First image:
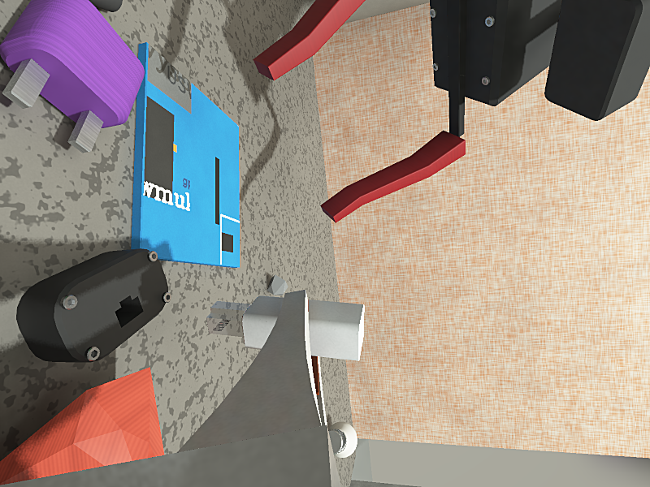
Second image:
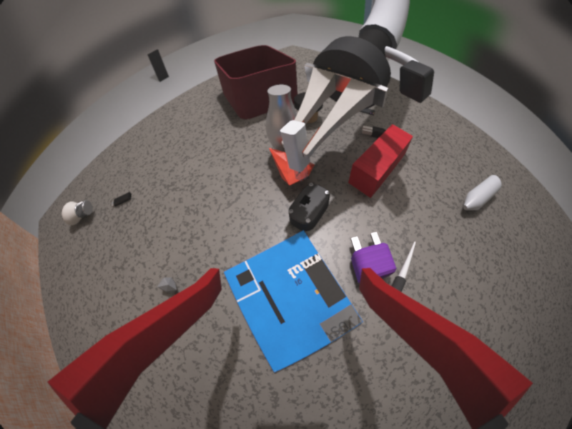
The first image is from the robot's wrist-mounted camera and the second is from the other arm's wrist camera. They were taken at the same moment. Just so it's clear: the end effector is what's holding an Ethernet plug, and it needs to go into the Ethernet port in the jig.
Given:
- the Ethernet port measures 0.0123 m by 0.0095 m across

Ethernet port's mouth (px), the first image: (129, 311)
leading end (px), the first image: (215, 317)
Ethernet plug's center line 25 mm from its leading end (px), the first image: (278, 323)
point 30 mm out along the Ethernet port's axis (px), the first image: (194, 309)
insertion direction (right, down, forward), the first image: [-0.97, 0.08, 0.25]
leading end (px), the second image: (301, 176)
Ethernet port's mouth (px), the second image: (305, 200)
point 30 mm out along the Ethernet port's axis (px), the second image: (305, 183)
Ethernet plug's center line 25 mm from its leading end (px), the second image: (298, 156)
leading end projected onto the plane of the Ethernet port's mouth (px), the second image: (302, 198)
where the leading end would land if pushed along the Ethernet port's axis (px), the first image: (132, 319)

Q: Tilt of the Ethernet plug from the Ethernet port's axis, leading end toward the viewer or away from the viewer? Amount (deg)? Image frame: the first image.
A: 4° toward

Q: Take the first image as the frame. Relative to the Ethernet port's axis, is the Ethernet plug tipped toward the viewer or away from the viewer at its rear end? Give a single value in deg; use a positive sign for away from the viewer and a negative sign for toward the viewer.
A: +4

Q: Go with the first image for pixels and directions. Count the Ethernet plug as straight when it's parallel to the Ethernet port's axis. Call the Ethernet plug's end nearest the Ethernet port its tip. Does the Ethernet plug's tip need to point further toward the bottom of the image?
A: Yes

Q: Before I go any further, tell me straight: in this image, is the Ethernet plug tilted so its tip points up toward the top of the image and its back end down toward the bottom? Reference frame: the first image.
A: Yes

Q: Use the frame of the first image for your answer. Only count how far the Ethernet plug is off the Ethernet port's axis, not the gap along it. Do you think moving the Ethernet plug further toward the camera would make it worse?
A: No

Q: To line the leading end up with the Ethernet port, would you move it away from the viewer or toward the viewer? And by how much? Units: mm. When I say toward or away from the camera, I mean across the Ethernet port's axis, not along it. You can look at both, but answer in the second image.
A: 2.1 mm toward

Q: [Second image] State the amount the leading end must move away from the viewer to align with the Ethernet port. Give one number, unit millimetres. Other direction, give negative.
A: -2.1

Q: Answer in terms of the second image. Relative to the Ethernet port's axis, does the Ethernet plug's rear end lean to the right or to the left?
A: left
